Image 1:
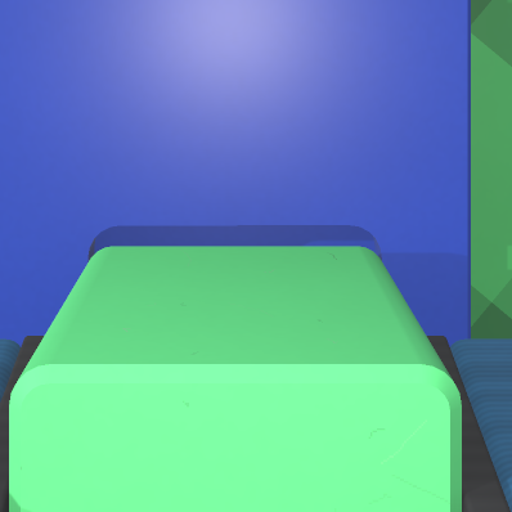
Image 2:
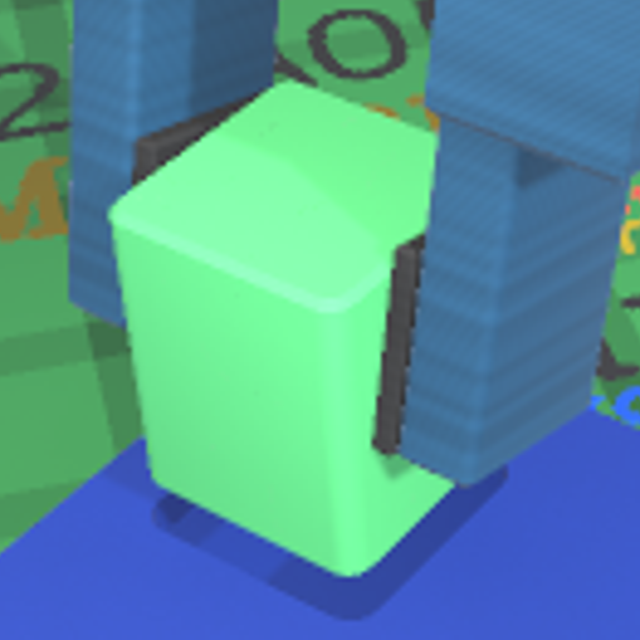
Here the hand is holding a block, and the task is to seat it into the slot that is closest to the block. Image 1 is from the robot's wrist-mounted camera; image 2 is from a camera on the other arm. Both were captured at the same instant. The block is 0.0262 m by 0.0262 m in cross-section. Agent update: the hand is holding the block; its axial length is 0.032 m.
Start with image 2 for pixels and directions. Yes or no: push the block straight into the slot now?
Yes. It's lined up and straight, so guide it straight in.

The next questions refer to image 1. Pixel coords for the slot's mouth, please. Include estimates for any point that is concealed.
(235, 372)

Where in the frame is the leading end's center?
(235, 392)

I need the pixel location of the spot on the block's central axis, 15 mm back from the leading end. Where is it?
(235, 466)

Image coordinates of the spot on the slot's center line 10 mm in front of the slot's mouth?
(235, 413)

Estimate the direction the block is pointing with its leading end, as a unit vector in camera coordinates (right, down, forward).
[0.00, 0.00, 1.00]

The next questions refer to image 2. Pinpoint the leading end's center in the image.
(329, 457)

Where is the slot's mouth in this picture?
(330, 492)

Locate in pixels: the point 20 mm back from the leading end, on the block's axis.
(316, 294)

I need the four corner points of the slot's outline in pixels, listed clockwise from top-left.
(138, 518), (307, 371), (520, 467), (357, 629)

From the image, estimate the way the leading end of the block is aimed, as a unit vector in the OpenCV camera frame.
[0.04, 0.70, 0.72]

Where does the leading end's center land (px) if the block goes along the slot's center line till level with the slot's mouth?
(331, 491)

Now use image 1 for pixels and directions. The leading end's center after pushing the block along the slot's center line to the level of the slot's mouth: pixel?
(235, 374)
